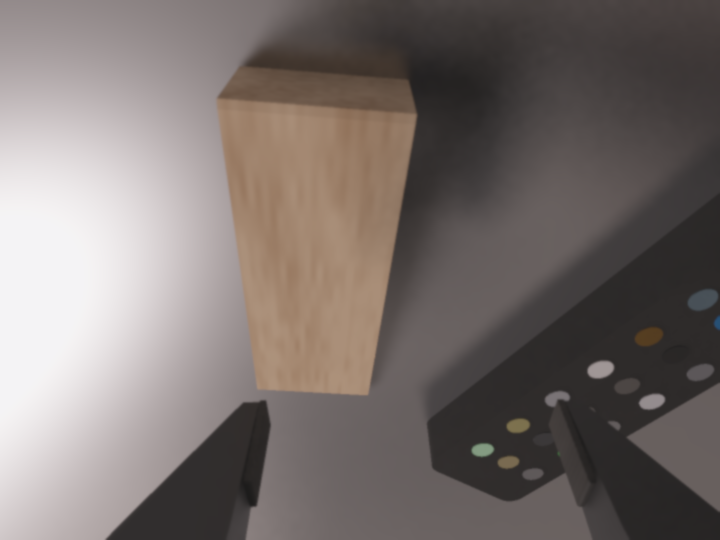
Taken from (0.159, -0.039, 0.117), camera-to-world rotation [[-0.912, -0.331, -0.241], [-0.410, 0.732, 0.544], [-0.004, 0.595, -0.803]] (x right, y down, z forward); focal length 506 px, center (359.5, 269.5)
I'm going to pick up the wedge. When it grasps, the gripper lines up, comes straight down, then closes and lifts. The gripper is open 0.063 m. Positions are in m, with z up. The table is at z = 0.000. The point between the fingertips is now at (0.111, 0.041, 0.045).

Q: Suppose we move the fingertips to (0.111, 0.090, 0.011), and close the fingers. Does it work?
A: No

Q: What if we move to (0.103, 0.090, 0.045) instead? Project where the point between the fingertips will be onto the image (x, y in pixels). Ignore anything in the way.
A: (356, 520)

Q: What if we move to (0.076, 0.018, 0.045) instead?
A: (606, 393)

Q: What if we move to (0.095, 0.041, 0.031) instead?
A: (464, 386)

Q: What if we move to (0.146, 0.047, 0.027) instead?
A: (266, 328)
